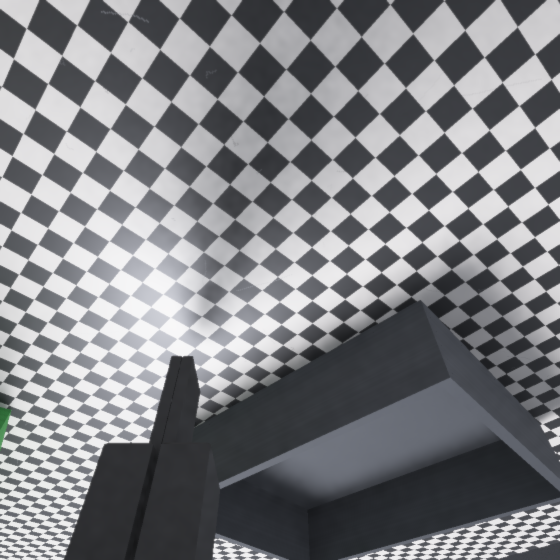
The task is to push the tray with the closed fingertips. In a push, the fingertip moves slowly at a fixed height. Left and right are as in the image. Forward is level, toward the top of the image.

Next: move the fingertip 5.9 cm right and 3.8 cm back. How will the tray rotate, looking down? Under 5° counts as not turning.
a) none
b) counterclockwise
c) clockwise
c

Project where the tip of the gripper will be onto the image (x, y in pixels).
(339, 429)

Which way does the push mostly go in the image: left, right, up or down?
right
